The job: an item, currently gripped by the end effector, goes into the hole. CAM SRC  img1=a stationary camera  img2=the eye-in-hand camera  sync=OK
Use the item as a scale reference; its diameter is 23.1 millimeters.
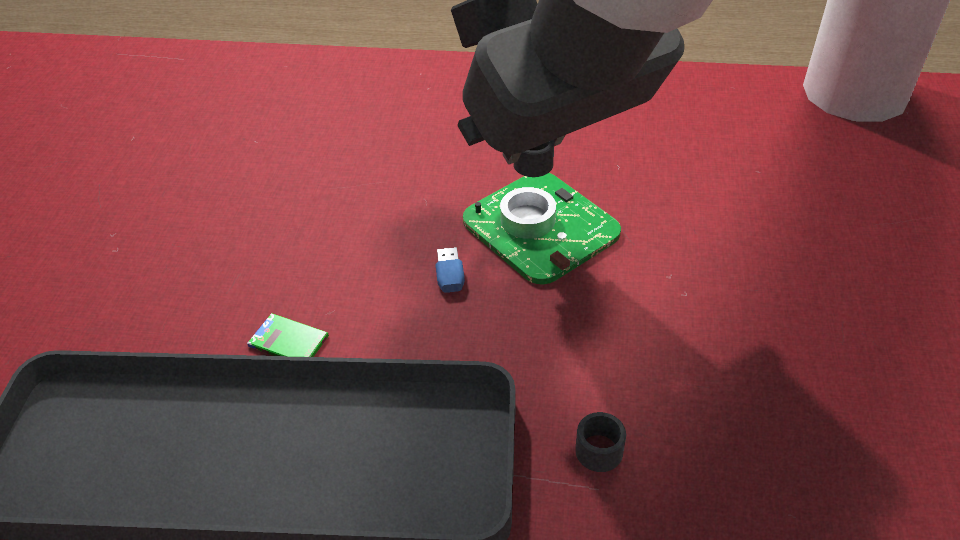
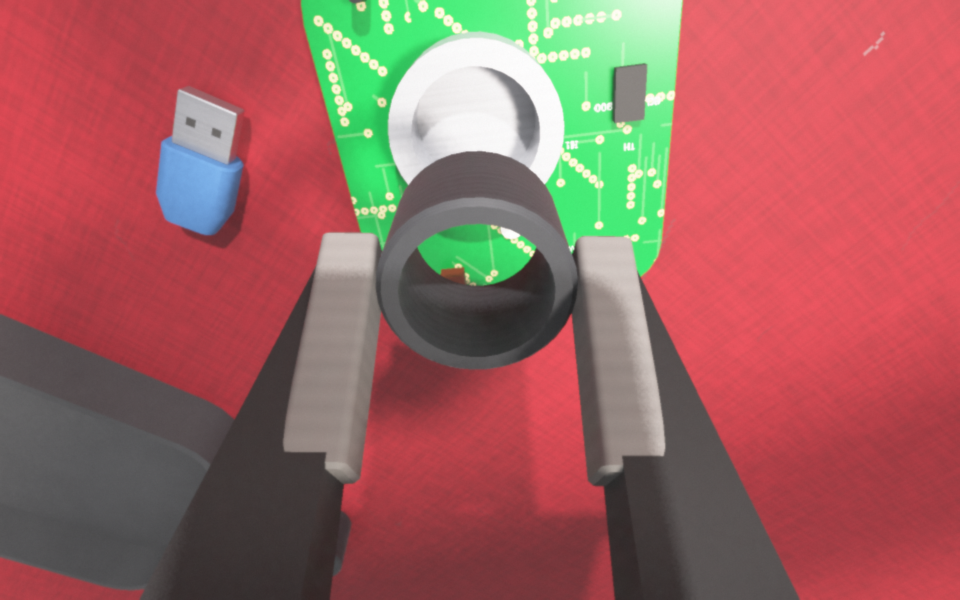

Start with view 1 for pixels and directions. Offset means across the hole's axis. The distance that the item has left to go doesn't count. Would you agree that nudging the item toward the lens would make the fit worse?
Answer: Yes
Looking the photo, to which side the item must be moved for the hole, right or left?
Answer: Left
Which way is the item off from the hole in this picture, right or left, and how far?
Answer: Right, 2.7 mm
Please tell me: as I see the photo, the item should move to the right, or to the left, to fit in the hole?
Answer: To the left
